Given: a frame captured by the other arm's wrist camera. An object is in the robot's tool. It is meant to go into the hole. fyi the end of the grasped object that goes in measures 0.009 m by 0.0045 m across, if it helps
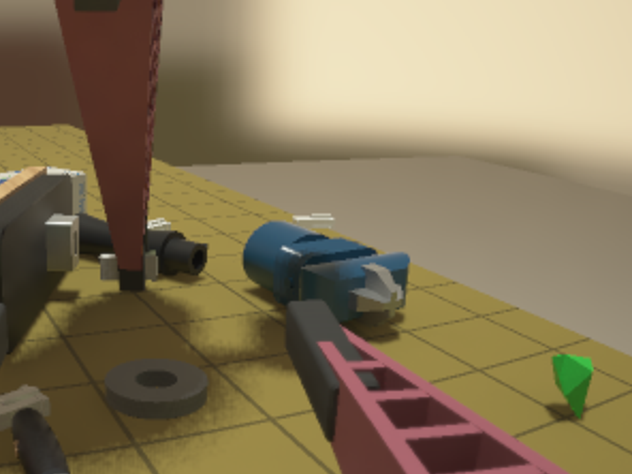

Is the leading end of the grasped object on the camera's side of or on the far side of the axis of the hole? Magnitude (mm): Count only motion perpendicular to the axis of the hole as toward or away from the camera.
Hard to tell from this view: somewhere between 0.0 mm and 19.0 mm to the far side. I'd look again from closer, or from another side.
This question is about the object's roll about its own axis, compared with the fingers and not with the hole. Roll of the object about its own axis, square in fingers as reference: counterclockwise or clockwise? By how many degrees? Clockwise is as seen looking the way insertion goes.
Hard to tell from this view: probably between 40 degrees clockwise and 3 degrees counterclockwise. I'd look again from closer, or from another side.
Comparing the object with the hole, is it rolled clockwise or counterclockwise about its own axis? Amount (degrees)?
Can't tell exactly from this view: probably between 11 degrees clockwise and 32 degrees counterclockwise. I'd look again from closer, or from another side.
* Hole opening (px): [75, 243]
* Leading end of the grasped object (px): [100, 267]
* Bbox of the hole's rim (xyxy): [74, 230, 76, 257]
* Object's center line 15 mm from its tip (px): [139, 266]
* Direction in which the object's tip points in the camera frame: [-1.00, 0.03, 0.04]
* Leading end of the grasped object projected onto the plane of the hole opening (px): [78, 266]
